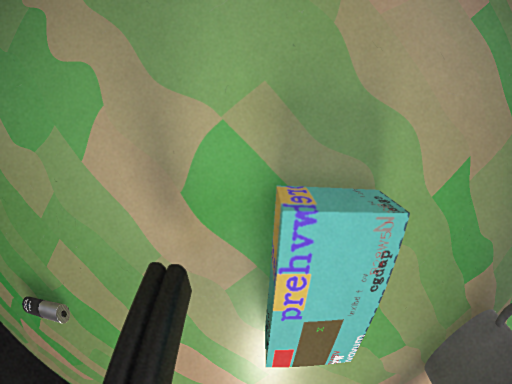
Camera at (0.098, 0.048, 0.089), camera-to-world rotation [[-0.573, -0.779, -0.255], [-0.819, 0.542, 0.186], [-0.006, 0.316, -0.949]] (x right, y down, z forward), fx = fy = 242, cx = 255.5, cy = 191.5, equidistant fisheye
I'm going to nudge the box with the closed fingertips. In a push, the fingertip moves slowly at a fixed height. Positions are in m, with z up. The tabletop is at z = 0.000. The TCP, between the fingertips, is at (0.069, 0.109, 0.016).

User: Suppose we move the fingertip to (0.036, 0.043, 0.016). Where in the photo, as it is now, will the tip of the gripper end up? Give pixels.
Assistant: (363, 252)

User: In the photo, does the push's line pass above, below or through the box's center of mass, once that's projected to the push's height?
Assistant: Above it

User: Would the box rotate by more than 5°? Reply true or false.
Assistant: true
